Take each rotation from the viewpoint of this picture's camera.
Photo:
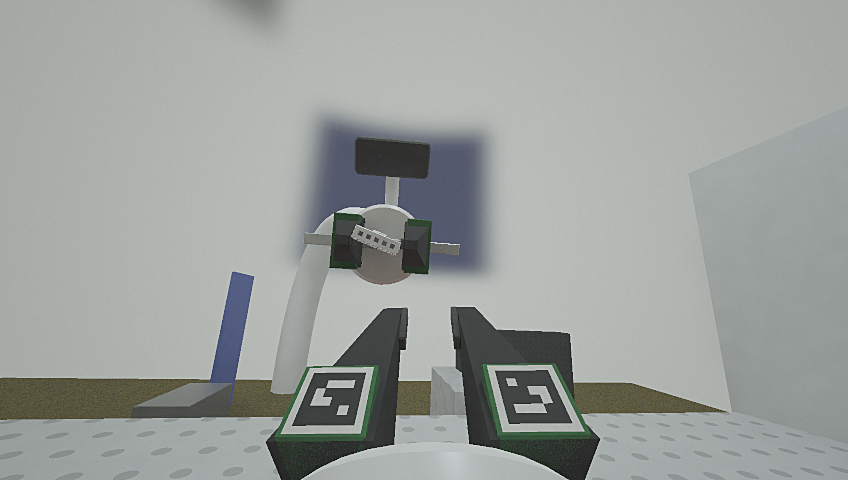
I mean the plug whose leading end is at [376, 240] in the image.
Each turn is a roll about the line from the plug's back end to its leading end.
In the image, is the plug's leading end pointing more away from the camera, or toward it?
toward
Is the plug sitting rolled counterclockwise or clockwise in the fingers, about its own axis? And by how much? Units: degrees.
18° clockwise
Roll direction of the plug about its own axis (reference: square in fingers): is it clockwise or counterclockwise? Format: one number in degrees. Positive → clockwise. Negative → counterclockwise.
18
